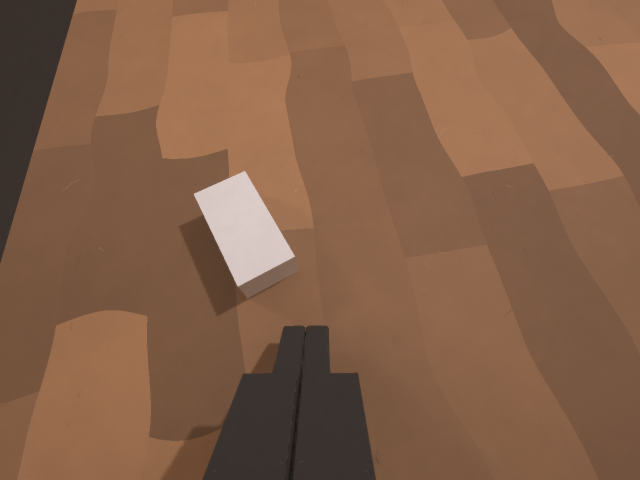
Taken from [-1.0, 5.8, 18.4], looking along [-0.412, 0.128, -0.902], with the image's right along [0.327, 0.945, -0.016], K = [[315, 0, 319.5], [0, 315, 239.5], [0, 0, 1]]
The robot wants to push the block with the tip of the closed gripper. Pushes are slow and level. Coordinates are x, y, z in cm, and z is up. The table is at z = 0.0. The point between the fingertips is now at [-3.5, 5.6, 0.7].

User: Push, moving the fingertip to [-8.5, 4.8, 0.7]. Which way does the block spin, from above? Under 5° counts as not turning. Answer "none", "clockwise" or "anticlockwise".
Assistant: none

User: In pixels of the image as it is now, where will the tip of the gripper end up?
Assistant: [268, 266]

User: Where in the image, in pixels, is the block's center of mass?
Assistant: [246, 232]

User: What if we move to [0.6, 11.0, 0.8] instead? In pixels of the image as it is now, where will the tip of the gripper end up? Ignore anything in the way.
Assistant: [434, 387]
